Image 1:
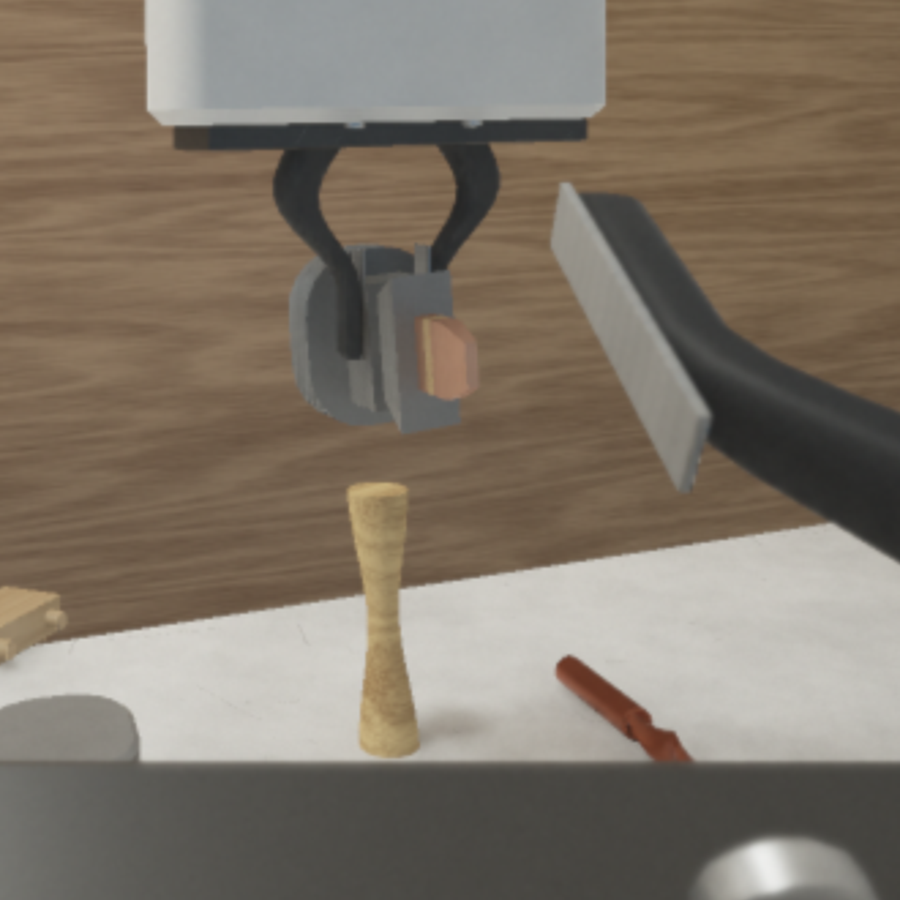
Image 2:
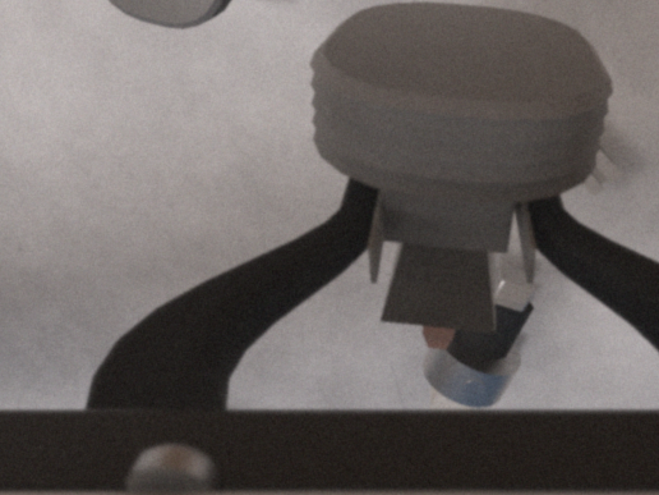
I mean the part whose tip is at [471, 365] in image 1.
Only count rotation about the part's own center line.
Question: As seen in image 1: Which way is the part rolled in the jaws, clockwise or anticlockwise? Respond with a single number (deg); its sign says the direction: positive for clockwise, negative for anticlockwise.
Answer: -4
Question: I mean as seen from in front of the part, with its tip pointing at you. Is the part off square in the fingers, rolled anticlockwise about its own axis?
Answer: yes
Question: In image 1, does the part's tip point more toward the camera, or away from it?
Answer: toward
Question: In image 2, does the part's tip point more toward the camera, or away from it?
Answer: away
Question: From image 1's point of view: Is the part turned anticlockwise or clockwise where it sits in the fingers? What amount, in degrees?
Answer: anticlockwise, 4°
